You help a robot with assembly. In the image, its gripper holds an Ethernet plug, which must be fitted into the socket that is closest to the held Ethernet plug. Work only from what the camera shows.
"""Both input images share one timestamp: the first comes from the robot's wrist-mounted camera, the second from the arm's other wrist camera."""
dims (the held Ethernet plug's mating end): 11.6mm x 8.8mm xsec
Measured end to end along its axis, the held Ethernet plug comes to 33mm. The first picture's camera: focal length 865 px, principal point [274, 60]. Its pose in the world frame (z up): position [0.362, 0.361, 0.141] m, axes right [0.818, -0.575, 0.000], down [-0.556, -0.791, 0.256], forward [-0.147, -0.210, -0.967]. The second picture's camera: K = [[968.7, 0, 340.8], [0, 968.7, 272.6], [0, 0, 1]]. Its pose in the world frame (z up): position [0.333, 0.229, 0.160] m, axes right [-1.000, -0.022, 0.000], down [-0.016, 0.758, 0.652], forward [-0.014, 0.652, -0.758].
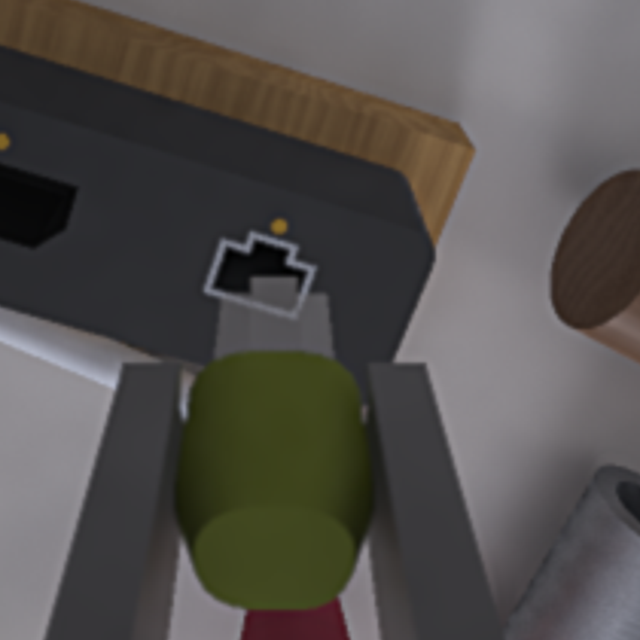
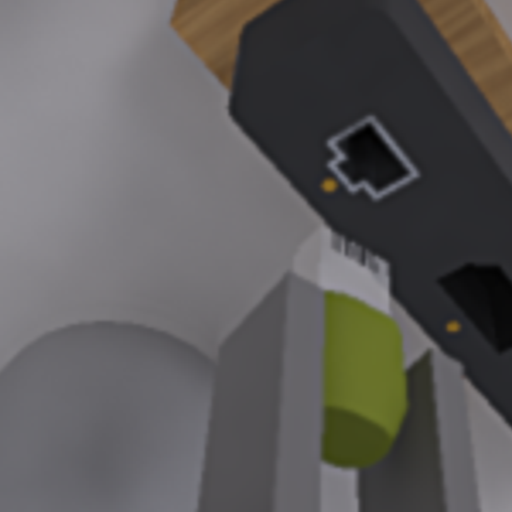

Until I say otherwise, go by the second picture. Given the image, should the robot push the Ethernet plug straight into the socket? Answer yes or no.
No. Twist the Ethernet plug 18 degrees clockwise, as seen from its tail end. Move the Ethernet plug 5 mm right and 3 mm to the near side. Then guide it straight in.

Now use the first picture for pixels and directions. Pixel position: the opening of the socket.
[259, 279]

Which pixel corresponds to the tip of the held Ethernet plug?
[274, 320]

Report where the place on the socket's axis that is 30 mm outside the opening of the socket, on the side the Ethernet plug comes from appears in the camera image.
[254, 426]

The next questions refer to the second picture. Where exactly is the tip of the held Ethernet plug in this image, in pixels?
[340, 257]

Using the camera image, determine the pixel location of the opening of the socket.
[373, 158]

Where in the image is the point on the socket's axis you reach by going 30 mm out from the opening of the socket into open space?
[379, 287]

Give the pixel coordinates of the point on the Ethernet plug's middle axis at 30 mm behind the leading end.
[340, 419]

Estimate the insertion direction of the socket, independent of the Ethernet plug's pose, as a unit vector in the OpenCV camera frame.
[0.00, -0.65, 0.76]

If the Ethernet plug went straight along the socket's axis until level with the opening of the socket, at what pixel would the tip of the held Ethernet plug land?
[340, 177]

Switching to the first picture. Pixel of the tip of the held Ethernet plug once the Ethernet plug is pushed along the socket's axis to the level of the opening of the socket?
[274, 239]
